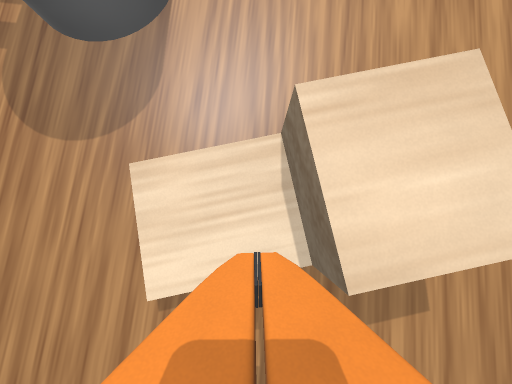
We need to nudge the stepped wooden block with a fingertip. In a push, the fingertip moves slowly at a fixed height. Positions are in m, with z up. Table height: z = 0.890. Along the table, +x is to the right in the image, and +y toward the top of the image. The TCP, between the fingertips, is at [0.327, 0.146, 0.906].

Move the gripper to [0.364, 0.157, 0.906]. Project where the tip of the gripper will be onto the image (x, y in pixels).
[350, 232]

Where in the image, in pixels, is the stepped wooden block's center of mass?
[329, 188]

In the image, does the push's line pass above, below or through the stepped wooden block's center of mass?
Below it

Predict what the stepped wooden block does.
It slides, and turns counterclockwise by about 30° (seen from above).

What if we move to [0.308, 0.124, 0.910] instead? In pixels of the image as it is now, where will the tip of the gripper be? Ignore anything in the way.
[202, 328]
